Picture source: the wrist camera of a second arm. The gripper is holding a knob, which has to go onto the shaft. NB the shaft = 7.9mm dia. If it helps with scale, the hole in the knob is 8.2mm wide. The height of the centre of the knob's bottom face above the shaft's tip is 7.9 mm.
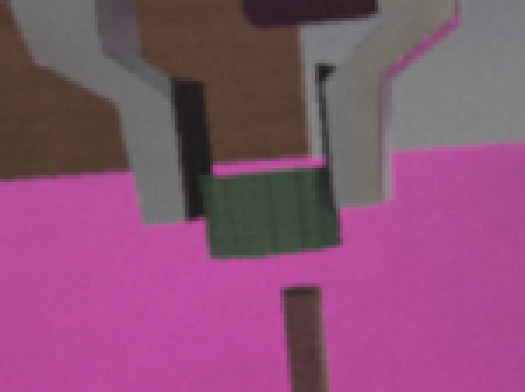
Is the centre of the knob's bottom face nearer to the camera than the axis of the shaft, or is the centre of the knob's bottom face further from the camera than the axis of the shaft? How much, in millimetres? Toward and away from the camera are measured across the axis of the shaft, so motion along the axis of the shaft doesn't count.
Can't tell exactly from this view: probably between 7.0 mm nearer and 4.0 mm further. I'd look again from closer, or from another side.
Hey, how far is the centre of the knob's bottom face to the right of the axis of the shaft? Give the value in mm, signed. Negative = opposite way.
-4.1
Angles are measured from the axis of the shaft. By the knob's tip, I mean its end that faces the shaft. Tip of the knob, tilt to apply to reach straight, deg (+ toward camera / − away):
-9°
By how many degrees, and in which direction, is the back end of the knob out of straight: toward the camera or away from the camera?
9°, away from the camera
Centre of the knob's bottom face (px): (275, 251)
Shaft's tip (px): (300, 290)
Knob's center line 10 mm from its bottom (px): (270, 198)
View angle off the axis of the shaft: 75 deg
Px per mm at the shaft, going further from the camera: 1.4
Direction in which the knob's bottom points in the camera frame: [0.09, 0.97, 0.22]
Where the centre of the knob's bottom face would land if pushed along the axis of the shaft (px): (279, 291)
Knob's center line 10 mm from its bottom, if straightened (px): (270, 199)
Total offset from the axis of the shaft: 4.1 mm
